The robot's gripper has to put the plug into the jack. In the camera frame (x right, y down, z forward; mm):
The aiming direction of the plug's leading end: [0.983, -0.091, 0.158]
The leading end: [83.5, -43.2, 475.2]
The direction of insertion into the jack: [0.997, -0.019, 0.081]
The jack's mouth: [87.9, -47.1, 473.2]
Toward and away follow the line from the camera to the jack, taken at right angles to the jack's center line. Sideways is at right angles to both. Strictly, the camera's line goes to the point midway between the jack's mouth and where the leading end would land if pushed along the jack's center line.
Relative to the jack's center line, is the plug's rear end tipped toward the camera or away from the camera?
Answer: toward
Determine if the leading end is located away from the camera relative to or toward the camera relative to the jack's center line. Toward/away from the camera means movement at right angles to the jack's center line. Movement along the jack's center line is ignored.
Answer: away
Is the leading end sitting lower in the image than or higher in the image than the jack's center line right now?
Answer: lower
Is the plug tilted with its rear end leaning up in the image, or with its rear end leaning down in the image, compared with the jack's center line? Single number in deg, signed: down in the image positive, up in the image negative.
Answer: +3.8
